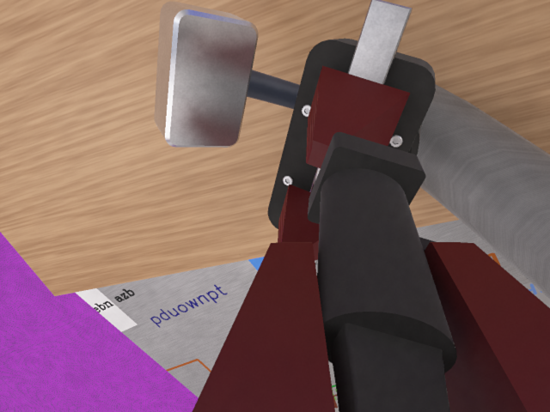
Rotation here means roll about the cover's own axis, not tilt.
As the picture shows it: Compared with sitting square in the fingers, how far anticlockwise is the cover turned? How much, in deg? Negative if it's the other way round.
-15
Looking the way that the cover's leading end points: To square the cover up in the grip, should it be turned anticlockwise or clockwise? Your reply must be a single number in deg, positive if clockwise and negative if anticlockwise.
-15
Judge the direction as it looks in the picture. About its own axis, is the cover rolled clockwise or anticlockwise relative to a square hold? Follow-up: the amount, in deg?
Clockwise, 15°
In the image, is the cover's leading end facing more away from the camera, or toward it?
Away
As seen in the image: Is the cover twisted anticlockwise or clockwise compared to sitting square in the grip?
Clockwise
